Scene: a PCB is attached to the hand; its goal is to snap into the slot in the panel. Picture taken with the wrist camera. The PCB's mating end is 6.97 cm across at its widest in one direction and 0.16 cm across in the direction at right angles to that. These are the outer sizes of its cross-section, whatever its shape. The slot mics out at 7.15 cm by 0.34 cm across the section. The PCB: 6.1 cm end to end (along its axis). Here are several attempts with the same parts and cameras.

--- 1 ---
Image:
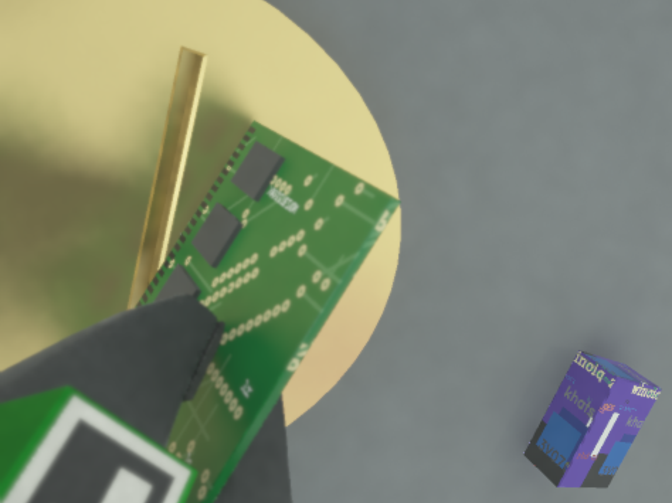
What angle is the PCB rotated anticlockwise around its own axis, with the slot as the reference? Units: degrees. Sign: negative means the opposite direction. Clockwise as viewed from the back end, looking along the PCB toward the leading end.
-18

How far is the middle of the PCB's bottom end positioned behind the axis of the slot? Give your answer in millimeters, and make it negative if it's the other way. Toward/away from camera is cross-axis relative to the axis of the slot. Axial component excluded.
7
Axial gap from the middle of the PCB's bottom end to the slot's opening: 2 mm

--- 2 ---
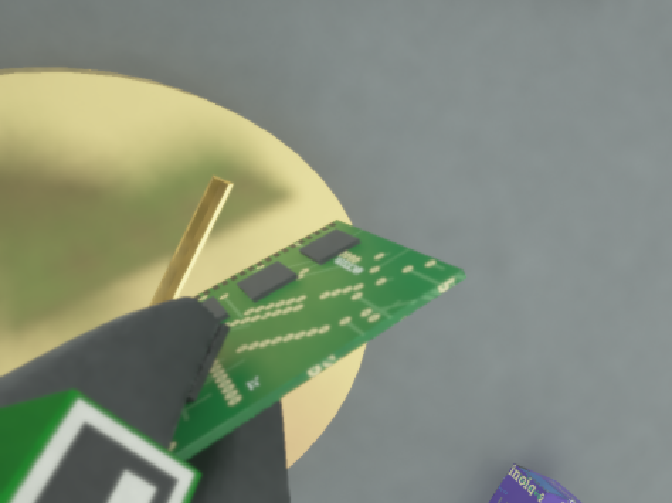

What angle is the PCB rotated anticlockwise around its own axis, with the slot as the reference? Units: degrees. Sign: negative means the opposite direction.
-37

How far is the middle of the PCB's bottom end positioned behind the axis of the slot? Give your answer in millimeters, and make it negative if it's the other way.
-7
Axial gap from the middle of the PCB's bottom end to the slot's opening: 14 mm

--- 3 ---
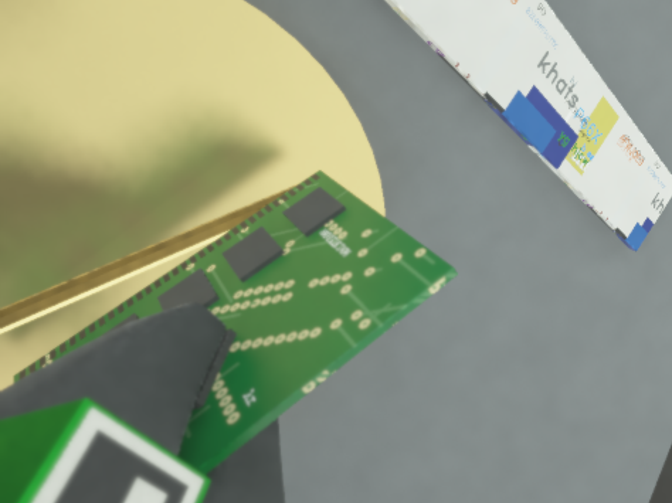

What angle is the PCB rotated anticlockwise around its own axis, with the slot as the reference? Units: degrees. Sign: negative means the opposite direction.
13

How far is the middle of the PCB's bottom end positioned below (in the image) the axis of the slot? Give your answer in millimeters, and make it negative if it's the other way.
1
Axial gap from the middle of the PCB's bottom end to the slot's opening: 10 mm

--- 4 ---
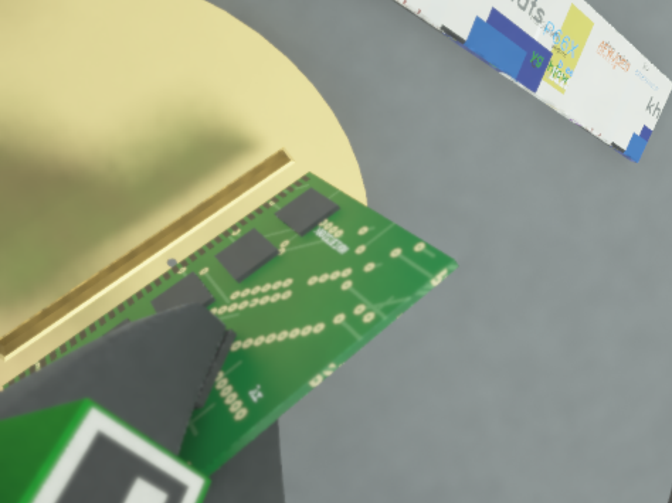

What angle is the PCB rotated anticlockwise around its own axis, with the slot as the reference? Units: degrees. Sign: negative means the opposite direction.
0

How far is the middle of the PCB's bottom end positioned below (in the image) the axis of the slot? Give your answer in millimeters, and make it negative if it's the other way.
0
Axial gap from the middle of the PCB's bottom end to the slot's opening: 17 mm

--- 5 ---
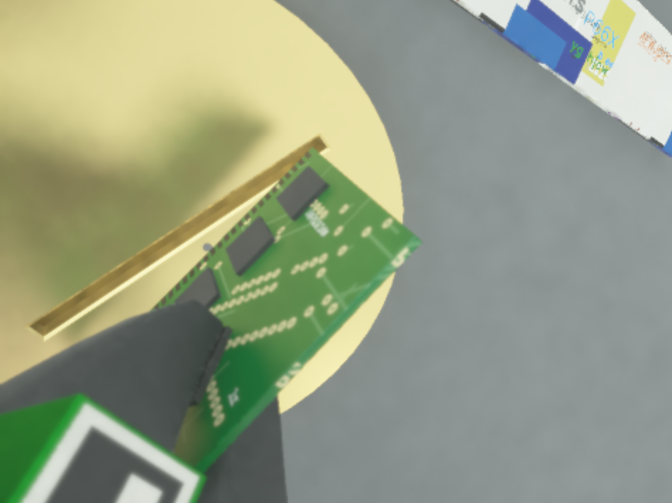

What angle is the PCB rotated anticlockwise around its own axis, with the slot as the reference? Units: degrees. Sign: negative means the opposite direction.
12

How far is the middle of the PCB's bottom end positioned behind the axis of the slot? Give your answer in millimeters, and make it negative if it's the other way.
3
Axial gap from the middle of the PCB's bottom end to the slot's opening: 13 mm

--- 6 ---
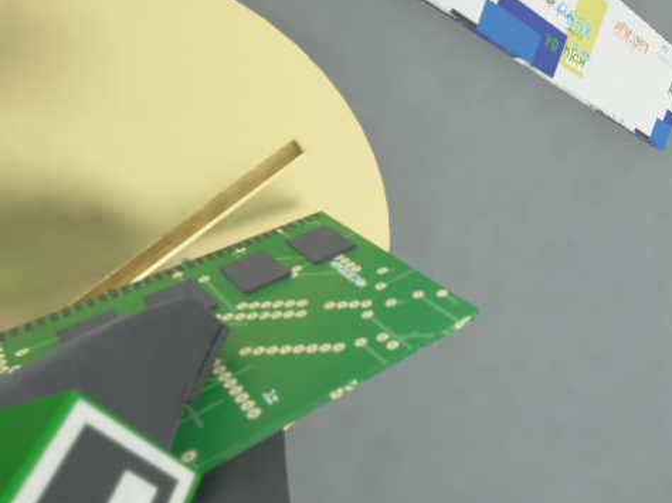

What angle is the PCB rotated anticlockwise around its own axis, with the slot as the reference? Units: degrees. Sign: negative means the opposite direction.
-19

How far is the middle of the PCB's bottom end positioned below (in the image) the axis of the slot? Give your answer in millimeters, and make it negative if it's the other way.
4
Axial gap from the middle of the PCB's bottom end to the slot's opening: 9 mm

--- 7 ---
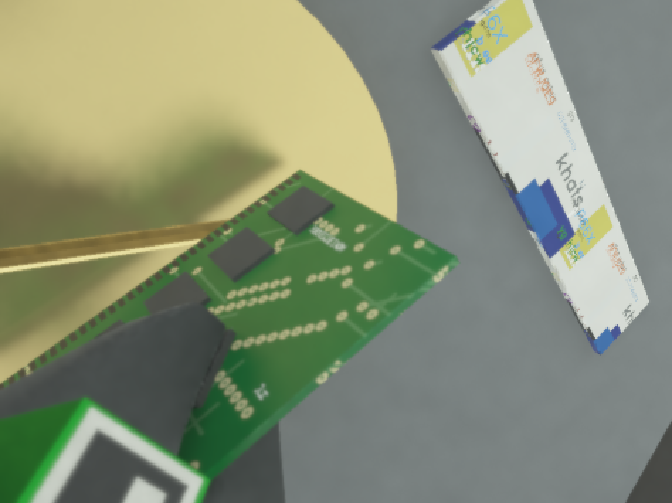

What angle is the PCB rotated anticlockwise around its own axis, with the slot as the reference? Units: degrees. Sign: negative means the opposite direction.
30

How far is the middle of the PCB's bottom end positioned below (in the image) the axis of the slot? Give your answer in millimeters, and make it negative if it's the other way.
4
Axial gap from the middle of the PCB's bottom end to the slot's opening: 6 mm

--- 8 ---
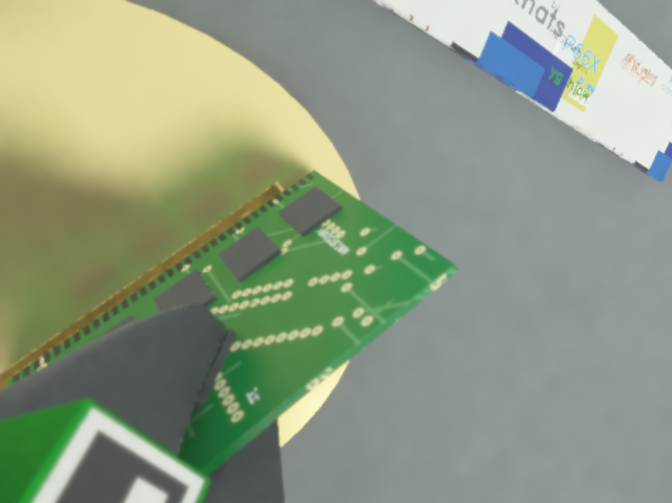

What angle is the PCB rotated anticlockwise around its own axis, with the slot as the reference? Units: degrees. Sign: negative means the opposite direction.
-1

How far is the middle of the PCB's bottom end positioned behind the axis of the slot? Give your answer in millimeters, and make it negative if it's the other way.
-3
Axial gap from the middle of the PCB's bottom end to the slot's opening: 1 mm
